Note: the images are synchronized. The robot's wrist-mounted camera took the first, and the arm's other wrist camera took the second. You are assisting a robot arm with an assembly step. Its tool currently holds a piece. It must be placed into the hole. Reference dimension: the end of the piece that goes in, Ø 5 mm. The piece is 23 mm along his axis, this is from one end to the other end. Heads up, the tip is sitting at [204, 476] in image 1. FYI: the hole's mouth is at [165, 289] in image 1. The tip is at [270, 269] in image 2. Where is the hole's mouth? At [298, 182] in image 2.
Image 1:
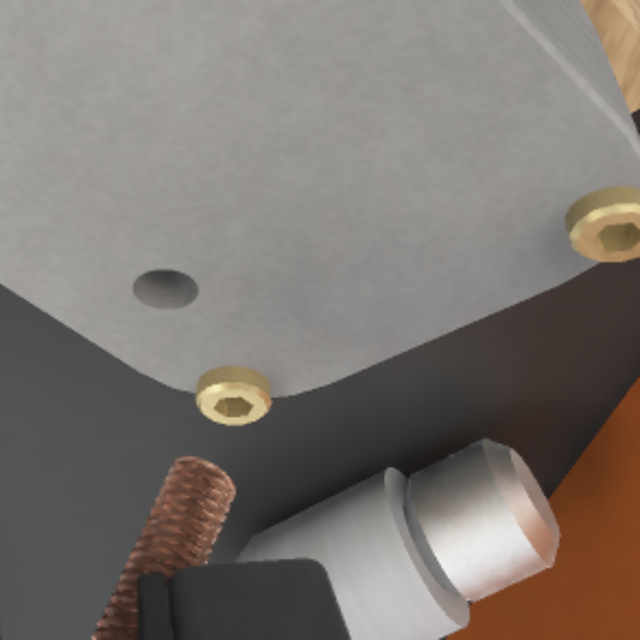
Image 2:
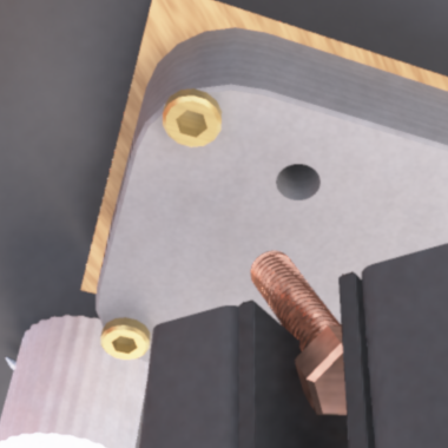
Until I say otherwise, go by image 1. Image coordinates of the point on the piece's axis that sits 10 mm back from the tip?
[145, 609]
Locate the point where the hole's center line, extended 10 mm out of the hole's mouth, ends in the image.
[160, 400]
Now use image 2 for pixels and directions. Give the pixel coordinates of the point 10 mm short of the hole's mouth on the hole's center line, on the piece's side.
[299, 232]
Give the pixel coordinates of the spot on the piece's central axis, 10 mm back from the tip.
[302, 314]
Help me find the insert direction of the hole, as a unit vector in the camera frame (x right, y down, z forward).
[-0.05, -0.68, 0.74]
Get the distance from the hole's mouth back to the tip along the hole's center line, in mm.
15.4
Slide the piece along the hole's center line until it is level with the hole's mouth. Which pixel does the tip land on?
[271, 189]
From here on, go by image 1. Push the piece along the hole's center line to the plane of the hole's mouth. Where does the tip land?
[206, 296]
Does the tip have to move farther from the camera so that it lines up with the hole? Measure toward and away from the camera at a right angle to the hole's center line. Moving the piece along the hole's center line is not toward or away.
no
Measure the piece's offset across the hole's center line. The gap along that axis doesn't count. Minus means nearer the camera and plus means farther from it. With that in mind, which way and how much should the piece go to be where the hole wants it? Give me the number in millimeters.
-0.7 mm
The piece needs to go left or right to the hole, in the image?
Left
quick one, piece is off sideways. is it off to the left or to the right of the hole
to the right
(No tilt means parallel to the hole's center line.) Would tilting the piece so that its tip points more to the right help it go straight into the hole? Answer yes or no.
no
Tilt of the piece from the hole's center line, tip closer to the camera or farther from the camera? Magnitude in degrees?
0°
